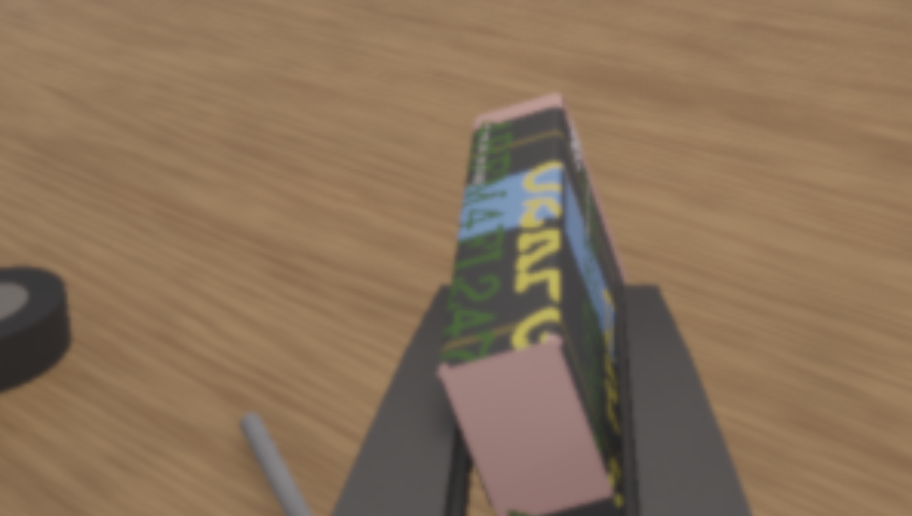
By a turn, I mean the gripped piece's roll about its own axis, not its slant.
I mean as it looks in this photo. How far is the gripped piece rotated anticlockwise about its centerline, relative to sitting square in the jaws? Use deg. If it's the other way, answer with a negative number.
+18
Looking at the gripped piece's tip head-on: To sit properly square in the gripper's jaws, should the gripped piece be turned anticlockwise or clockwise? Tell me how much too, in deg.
anticlockwise, 18 deg
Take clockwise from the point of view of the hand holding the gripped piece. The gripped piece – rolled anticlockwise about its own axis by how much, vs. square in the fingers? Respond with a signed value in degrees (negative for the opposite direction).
+18
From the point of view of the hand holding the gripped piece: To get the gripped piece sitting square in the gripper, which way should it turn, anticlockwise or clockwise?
clockwise
